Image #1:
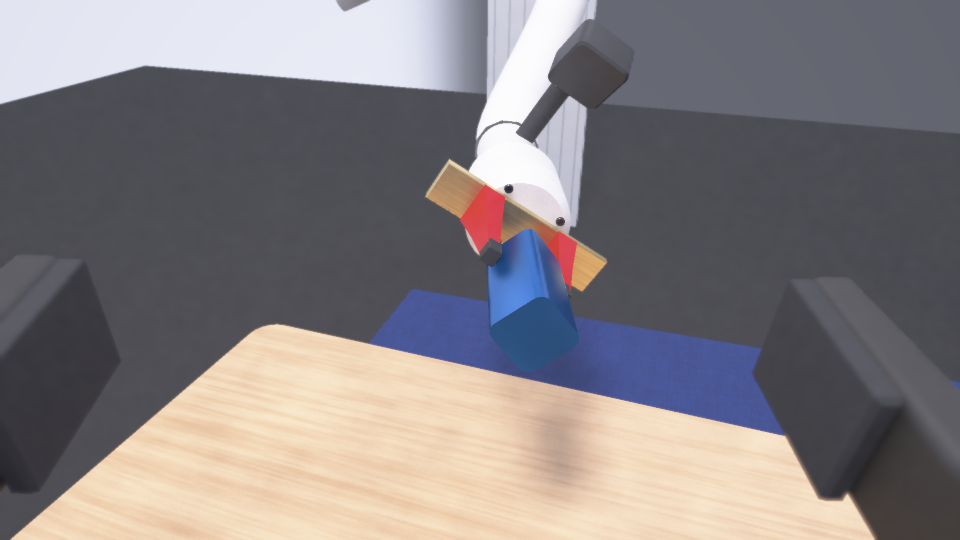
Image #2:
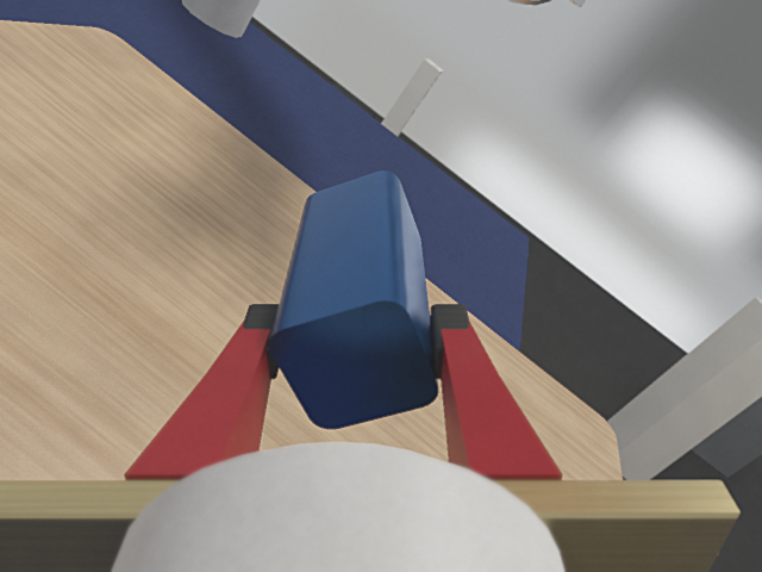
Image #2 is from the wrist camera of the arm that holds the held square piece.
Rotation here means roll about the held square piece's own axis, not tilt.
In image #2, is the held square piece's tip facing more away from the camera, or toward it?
Away
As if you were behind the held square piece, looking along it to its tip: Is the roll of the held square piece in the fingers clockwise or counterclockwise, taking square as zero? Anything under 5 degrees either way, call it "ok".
Counterclockwise
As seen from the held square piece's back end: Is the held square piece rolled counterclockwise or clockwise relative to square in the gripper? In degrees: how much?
20 degrees counterclockwise
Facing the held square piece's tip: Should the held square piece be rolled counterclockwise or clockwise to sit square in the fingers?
Counterclockwise
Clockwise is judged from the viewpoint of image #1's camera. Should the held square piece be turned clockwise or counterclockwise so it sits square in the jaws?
Counterclockwise
